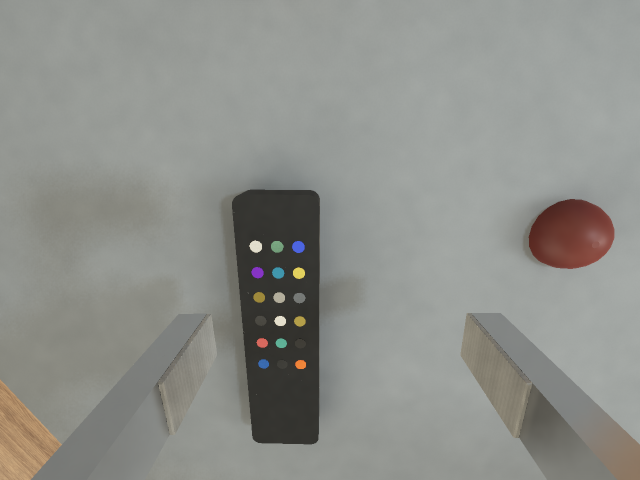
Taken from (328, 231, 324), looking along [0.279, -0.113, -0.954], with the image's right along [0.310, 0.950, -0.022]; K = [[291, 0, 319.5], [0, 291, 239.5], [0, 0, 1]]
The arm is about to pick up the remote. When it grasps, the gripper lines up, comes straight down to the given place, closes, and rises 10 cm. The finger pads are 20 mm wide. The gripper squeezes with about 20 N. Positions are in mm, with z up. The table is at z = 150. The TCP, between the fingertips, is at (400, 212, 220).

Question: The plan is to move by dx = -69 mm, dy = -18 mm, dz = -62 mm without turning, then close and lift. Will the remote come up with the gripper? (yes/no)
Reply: no

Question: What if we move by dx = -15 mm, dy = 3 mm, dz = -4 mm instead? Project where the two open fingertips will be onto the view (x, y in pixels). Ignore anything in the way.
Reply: (209, 298) and (459, 297)

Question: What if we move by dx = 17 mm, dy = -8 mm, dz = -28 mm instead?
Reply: (234, 332) and (429, 332)

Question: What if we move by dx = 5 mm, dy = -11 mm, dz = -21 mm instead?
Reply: (215, 323) and (423, 322)

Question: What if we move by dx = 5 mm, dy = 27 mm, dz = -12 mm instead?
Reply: (282, 312) and (513, 312)
